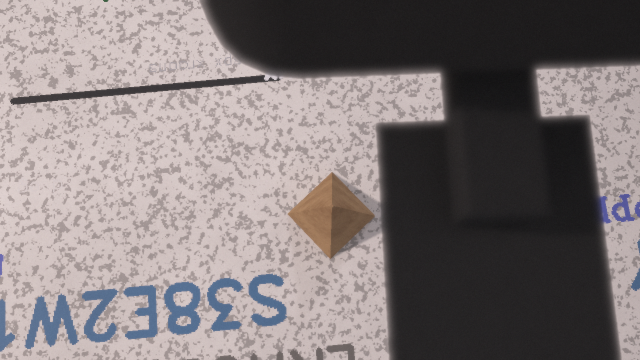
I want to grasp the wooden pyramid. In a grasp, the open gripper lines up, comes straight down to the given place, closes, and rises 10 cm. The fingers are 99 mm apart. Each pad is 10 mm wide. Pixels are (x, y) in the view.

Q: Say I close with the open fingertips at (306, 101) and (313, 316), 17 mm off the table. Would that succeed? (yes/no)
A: no
